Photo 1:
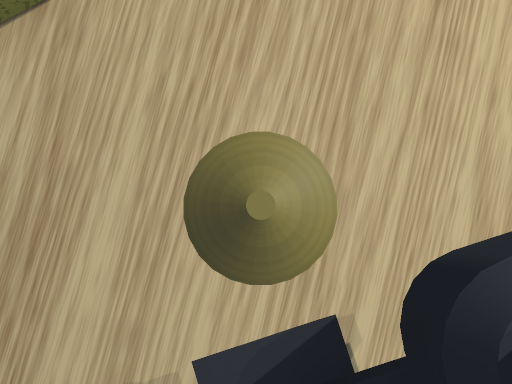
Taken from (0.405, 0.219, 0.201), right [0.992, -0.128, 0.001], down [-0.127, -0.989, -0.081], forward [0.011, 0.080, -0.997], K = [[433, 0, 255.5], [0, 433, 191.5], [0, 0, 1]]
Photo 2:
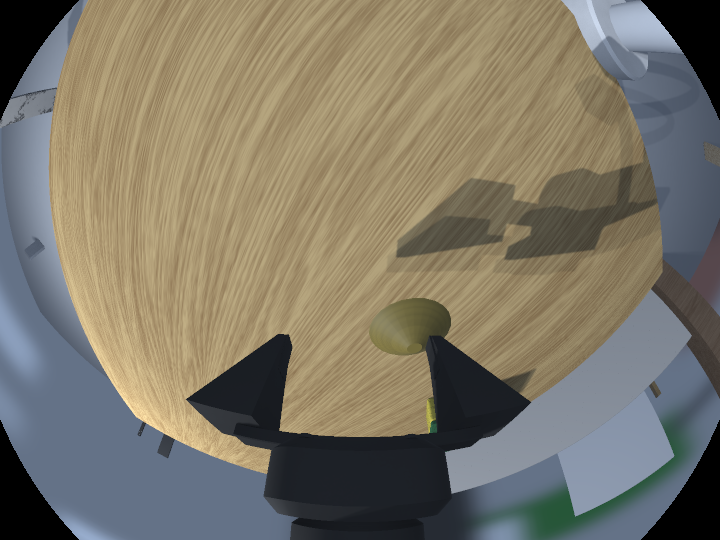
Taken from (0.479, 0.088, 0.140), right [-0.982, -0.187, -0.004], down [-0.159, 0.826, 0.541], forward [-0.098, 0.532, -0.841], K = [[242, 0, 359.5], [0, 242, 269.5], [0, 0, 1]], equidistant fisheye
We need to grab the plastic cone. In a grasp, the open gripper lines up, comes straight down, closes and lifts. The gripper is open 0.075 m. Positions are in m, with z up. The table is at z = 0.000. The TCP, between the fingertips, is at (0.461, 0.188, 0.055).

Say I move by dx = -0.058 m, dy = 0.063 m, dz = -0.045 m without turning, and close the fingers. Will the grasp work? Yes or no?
No

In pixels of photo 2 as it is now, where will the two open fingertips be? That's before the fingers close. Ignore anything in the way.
(368, 356) and (450, 353)
